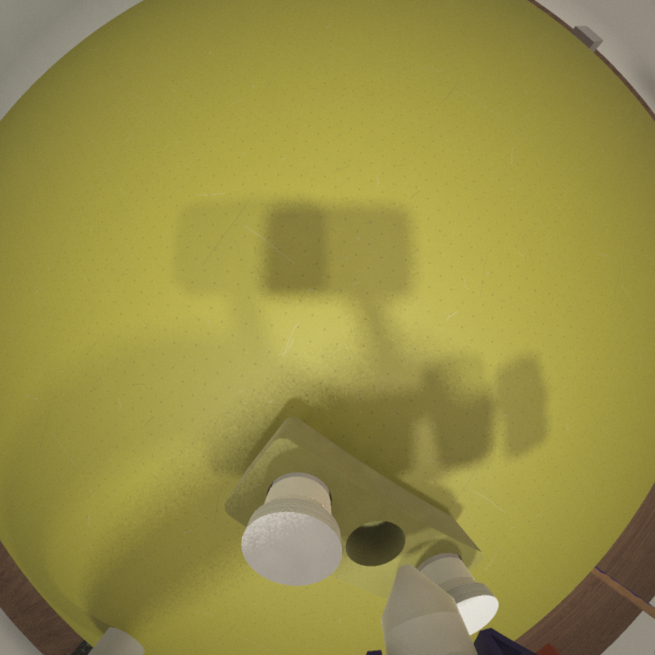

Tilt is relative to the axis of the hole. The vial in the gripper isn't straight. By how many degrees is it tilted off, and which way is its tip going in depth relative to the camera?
8°, tip toward the camera
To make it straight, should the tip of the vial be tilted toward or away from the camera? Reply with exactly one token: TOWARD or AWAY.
AWAY
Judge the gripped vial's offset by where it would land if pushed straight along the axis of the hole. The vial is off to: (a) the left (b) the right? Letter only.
b
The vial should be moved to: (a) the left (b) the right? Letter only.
a
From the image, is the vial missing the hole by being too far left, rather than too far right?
No
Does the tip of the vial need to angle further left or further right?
Further left
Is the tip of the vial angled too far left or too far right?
Too far right
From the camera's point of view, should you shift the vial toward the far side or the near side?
The near side
